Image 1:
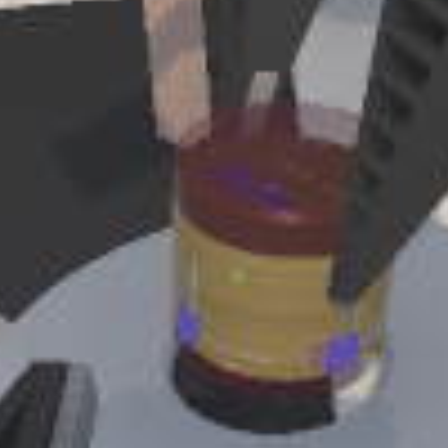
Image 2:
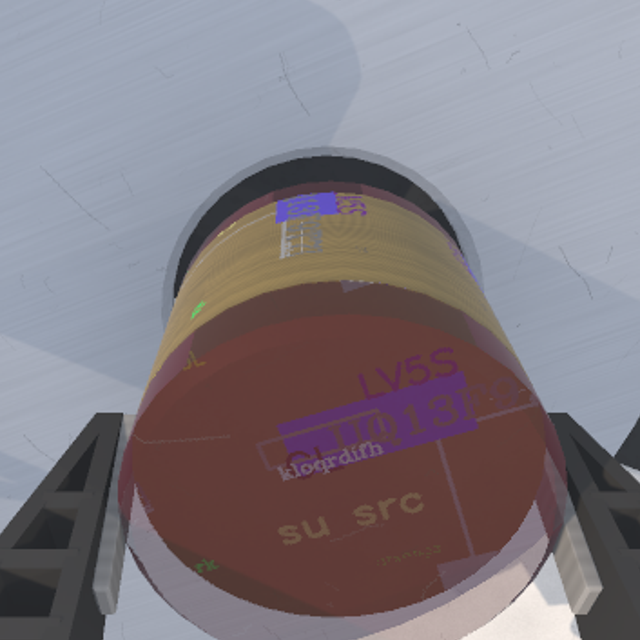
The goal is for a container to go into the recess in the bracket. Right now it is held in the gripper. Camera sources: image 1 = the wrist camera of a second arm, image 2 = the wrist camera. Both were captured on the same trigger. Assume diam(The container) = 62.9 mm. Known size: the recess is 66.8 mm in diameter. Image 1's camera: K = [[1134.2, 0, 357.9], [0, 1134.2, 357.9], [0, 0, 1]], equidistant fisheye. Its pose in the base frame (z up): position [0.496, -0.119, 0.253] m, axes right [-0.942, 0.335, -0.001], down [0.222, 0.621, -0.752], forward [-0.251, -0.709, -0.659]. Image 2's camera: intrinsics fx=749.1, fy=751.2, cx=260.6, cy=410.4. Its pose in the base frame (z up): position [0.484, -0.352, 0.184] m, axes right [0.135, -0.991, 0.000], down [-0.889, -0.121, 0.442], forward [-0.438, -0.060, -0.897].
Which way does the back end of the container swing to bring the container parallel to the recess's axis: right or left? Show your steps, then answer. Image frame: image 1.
Leading end at (277, 333)
50 mm back along its center line: (288, 193)
If it were straight, that would be at (269, 193)
The difference has a component of 19.4 px right
At about 3.65 px/mm, that's 19.4 / 3.65 = 5.3 mm
Its back end leans asin(5.3 / 50) = 6° that way, so its leading end points left
So: left

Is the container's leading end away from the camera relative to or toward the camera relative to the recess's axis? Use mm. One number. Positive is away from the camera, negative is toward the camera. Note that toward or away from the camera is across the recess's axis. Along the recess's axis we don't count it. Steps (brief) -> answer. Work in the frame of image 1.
Image 1: leading end at (277, 333), recess at (277, 352)
Image 2: leading end at (324, 329), recess at (322, 315)
Let g be the gap along the axis, d the offset away from image 1's camera, and s the offset to the right in image 1
s ≈ 0.3 mm
In image 1 it looks 5.9 mm out along the axis: 0.76 g + 0.65 d = 5.9
In image 2 it looks -0.1 mm across the axis (right is positive): 0.81 d - 0.59 s = -0.1
Solving: g = 7.7 mm, d = 0.1 mm
So: 0.1
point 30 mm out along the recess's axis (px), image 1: (272, 273)
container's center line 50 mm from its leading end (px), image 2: (334, 470)
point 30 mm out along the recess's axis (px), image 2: (334, 369)
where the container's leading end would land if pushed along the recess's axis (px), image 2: (322, 317)
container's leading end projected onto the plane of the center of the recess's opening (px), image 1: (278, 352)
